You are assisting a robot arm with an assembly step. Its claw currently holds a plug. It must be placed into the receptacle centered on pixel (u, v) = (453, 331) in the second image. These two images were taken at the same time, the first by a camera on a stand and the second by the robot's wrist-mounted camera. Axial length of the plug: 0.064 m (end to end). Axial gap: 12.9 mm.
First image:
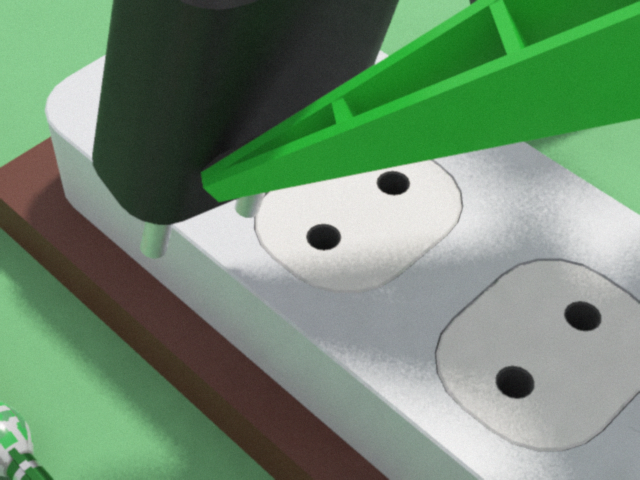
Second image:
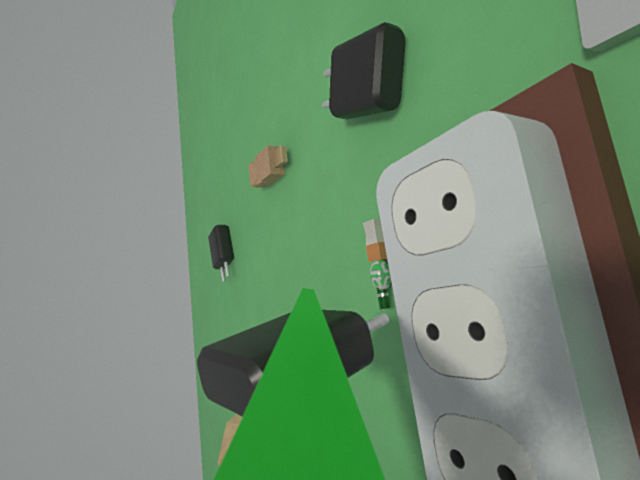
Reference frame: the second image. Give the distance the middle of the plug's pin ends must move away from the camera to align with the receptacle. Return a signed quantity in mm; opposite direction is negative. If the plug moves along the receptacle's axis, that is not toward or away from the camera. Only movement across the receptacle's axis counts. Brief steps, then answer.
The second image: leading end at (366,317), receptacle at (453,331)
The first image: leading end at (200,229), receptacle at (359,209)
Let g be the gap along the axis, d the offset away from the second image's camera, and s the offset downward in the second image
s ≈ -11.9 mm
In the second image it looks 30.1 mm out along the axis: 0.66 g + 0.75 d + 0.05 s = 30.1
In the first image it looks -5.0 mm out along the axis: 0.66 g - 0.62 d - 0.42 s = -5.0
Solving: g = 12.8 mm, d = 29.7 mm
Answer: -29.7

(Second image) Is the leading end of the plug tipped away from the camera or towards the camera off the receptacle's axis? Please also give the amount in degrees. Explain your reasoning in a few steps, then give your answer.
If it were straight, the plug would be seen about 53° from end-on
It's seen about 46° from end-on
Its rear end leans 53 - 46 = 7° towards the camera, so its leading end points away from the camera
Answer: Away, 7°

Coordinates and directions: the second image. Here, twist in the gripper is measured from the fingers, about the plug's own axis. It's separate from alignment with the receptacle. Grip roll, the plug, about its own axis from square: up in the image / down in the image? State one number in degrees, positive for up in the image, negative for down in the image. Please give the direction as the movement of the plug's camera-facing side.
+28

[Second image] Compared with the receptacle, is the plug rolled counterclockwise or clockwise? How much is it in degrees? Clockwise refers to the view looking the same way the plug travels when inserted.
Clockwise, 8°

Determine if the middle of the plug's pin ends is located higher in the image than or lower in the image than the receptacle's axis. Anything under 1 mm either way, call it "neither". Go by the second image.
Higher

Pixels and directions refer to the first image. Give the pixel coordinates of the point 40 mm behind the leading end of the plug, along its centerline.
(247,55)

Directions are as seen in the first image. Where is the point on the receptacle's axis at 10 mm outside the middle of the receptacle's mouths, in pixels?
(361,172)

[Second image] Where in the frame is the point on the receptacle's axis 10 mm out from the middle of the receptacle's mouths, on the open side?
(433,336)

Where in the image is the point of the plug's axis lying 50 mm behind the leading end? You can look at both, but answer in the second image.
(263,367)

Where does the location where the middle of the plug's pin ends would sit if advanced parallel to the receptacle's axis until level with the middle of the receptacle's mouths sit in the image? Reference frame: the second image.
(390,312)

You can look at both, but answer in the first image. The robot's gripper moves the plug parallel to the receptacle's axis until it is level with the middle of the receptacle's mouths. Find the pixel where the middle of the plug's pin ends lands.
(205,276)

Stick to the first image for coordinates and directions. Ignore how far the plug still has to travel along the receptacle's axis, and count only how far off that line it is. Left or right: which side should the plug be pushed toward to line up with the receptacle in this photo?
right
